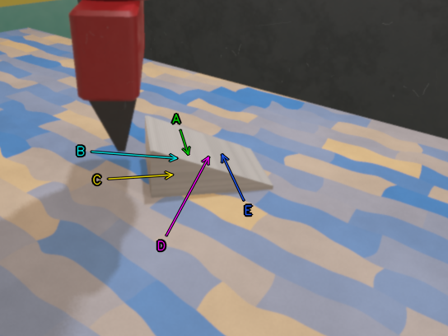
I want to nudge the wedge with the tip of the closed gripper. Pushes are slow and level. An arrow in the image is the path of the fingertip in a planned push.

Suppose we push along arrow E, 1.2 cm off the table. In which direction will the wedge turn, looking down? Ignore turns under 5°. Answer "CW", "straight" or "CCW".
CCW
